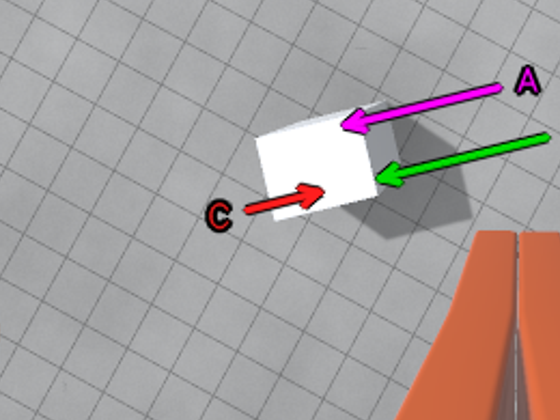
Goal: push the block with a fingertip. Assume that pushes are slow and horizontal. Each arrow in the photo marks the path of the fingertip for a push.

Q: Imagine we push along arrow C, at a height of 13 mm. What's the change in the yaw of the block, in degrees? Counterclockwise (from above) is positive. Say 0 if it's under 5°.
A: 28

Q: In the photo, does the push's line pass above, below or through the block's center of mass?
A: Below it

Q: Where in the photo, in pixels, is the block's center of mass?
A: (335, 155)

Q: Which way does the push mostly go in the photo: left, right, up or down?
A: right

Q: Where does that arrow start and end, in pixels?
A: From (247, 210) to (319, 192)
